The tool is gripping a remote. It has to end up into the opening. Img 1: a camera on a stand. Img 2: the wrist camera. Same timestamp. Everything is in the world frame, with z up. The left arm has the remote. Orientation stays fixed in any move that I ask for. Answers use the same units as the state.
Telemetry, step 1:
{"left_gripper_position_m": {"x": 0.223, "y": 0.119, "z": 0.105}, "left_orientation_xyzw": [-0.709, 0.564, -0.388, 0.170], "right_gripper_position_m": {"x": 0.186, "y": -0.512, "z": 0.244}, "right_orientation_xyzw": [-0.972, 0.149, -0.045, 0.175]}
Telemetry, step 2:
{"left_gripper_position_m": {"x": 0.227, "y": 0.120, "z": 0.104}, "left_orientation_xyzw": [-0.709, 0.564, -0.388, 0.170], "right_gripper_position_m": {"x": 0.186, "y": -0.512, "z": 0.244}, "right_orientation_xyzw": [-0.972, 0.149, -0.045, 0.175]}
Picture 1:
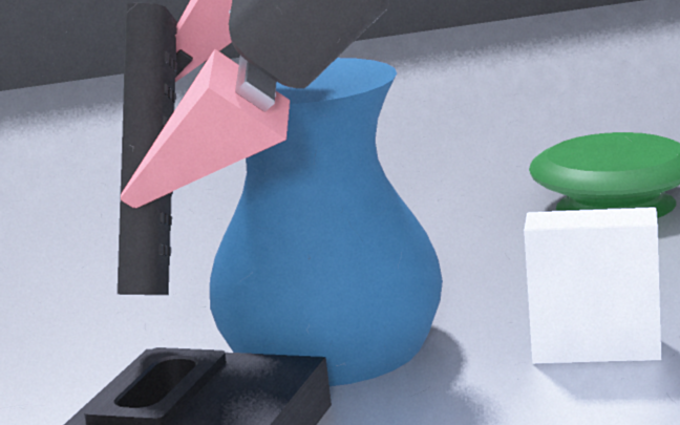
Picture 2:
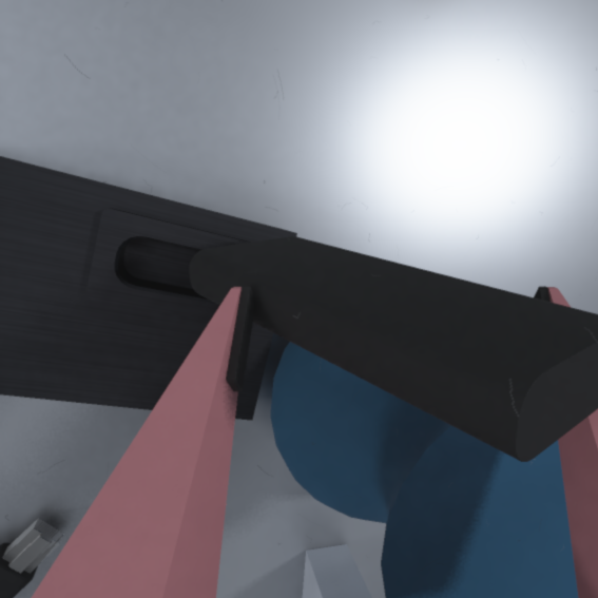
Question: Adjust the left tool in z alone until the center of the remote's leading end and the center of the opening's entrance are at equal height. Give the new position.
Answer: {"x": 0.227, "y": 0.120, "z": 0.077}
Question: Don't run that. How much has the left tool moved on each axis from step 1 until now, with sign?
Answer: {"x": 0.004, "y": 0.001, "z": -0.001}
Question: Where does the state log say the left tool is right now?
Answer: {"x": 0.227, "y": 0.120, "z": 0.104}
